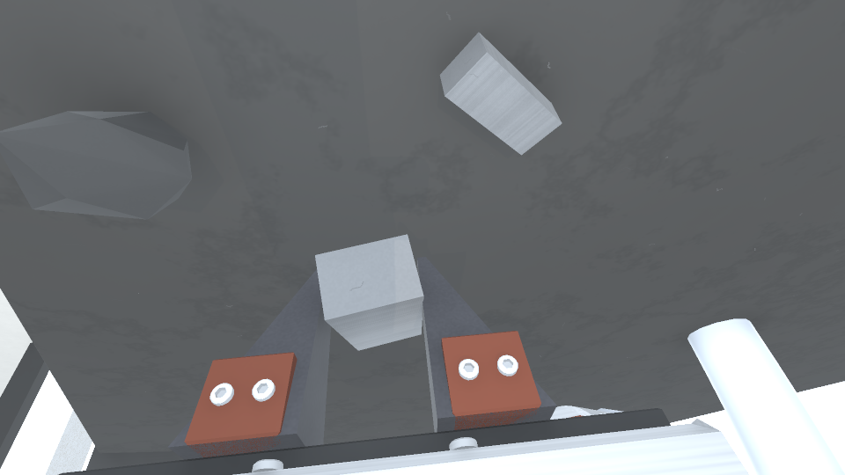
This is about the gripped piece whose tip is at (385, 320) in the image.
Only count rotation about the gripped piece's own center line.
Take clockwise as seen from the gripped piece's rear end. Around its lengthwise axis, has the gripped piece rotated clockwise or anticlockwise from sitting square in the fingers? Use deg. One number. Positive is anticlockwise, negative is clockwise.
9
